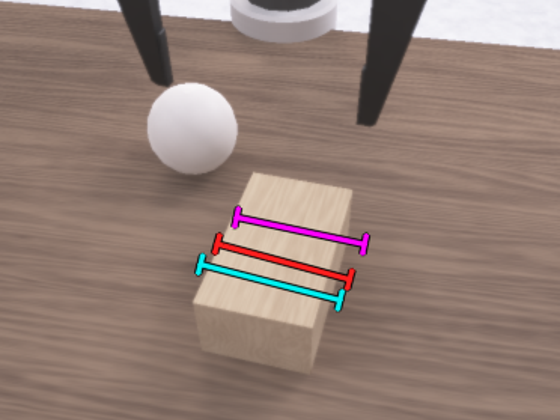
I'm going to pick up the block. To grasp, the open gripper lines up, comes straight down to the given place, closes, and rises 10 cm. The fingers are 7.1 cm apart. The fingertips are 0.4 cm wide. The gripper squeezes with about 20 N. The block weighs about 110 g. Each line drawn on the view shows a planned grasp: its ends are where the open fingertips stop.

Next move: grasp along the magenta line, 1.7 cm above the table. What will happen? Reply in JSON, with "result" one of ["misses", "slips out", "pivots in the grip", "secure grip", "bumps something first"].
{"result": "secure grip"}
